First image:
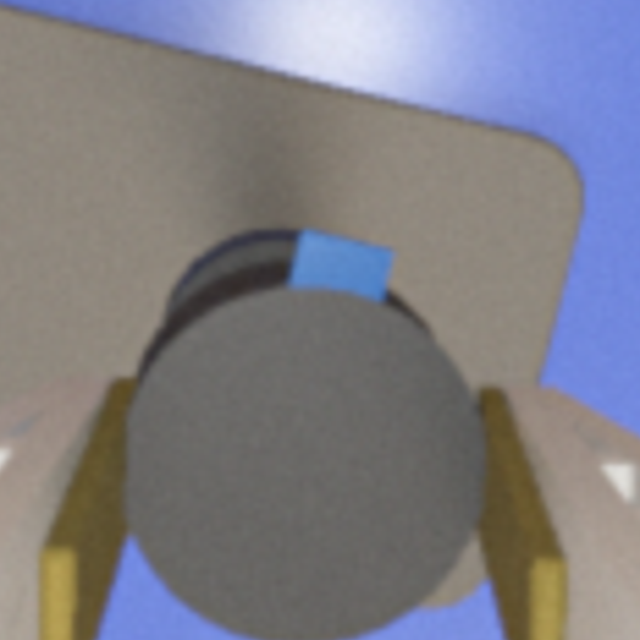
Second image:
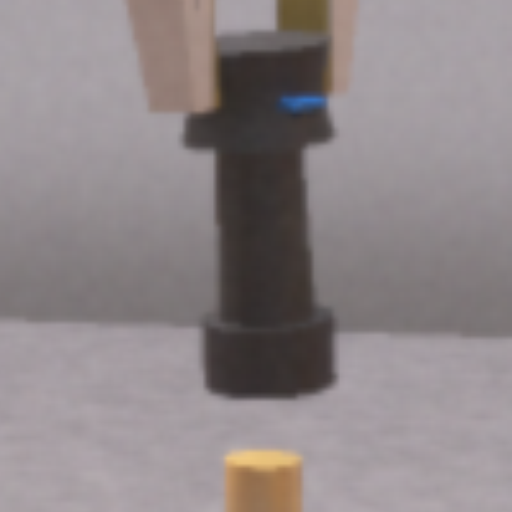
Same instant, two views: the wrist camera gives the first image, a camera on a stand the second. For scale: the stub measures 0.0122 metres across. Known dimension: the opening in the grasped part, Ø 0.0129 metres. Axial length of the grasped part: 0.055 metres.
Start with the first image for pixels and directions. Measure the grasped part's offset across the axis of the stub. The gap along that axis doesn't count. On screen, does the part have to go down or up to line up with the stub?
Down
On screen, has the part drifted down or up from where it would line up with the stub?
Up
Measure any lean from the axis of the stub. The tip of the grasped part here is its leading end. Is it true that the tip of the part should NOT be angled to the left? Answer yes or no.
yes
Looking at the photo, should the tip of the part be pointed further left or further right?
It should be pointed further right.
